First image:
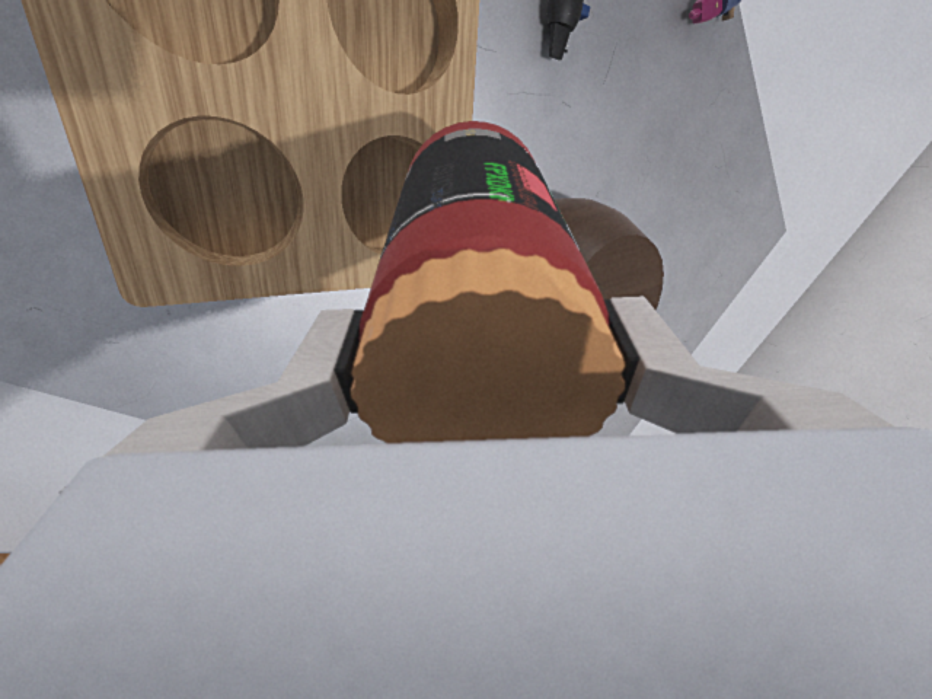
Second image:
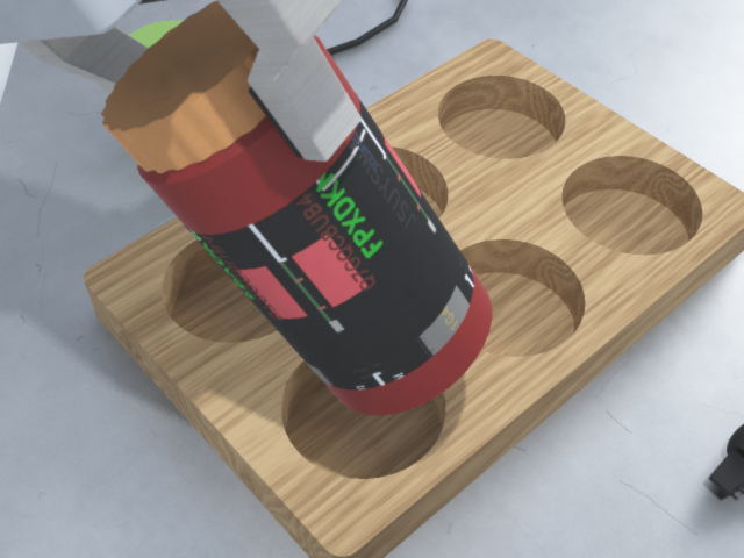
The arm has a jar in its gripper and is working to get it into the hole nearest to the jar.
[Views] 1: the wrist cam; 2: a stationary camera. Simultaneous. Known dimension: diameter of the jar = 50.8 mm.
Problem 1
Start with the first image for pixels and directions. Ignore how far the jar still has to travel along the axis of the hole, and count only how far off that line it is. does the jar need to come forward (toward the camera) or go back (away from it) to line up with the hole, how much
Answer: forward, 13.1 mm

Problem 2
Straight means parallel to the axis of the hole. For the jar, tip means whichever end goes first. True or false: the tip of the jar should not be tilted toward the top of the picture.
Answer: True

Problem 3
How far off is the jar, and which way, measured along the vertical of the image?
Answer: 8.1 mm toward the top

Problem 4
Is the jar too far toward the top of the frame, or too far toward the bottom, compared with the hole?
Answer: Too far toward the top

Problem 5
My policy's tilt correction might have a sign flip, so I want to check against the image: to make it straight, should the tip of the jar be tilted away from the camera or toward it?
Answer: The tip should be tilted toward the camera.

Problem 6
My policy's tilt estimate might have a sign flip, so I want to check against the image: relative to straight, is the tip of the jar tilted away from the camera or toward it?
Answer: The tip is tilted away from the camera.

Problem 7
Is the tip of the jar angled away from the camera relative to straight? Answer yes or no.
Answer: yes
